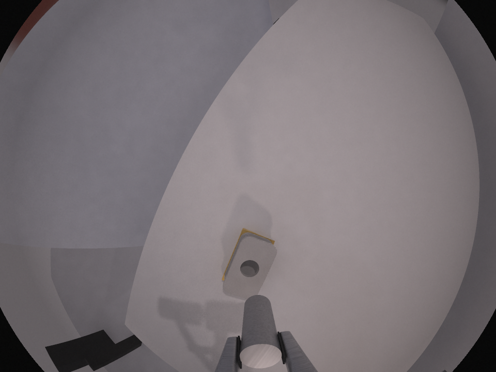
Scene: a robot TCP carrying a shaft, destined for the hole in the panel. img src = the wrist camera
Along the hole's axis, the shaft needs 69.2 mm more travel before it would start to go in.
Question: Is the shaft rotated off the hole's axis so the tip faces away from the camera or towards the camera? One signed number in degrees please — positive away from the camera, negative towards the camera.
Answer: 5.0
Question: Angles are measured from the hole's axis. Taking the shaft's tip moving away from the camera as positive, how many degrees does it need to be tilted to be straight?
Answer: -5.0°
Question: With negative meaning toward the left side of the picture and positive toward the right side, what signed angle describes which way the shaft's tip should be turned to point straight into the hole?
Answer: -3.8°
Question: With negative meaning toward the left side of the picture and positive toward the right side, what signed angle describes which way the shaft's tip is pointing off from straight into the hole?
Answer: +3.8°
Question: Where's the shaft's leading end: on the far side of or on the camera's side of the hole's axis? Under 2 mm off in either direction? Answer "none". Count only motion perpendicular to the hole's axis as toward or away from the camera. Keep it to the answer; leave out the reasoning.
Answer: far side
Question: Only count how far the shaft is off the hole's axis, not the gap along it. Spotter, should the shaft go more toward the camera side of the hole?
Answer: Yes
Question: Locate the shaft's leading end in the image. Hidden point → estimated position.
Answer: (257, 305)
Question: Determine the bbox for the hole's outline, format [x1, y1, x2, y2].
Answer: [240, 260, 259, 277]
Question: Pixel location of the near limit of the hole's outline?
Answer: (248, 260)
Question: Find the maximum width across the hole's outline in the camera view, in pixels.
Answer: 19 px
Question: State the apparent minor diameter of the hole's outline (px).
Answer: 17 px
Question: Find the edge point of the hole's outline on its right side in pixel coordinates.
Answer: (259, 267)
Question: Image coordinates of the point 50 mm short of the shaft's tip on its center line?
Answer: (260, 349)
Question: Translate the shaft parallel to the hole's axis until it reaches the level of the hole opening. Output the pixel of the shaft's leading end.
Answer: (250, 272)
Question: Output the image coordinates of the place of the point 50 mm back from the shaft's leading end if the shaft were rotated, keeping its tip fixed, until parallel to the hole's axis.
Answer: (268, 353)
